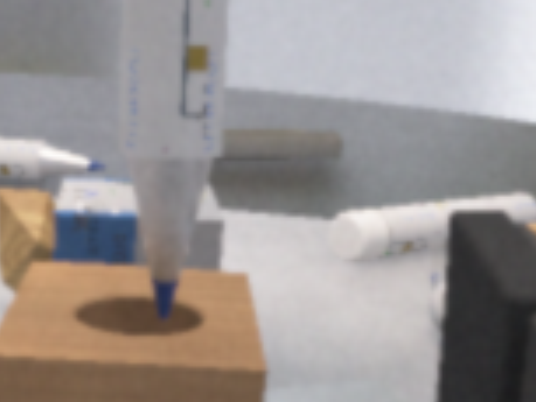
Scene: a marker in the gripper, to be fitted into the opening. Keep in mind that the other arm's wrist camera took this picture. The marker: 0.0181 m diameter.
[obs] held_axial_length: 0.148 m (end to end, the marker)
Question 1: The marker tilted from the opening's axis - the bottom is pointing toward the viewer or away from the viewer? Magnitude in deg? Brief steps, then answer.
If it were straight, the marker would be seen about 71° from end-on
It's seen about 73° from end-on
Its tail end leans 73 - 71 = 2° away from the viewer, so its bottom points toward the viewer
Final answer: Toward, 2 degrees
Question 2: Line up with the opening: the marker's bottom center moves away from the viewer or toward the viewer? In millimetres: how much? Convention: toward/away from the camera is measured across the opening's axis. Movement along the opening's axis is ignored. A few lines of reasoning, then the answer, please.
Bottom at (163, 317), opening at (139, 313)
Gap along the axis ≈ 0.2 mm
Pushed straight in, it lands at (163, 318)
Its miss has a component of 4.1 px toward the viewer
Scale that way ≈ 1.74 px/mm
Offset = 4.1 / 1.74 = 2.4 mm
Final answer: Away, 2.4 mm
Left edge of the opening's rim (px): (75, 310)
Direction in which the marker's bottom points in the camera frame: [-0.03, 0.94, 0.35]
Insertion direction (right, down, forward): [-0.05, 0.92, 0.38]
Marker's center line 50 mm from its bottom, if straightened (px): (178, 41)
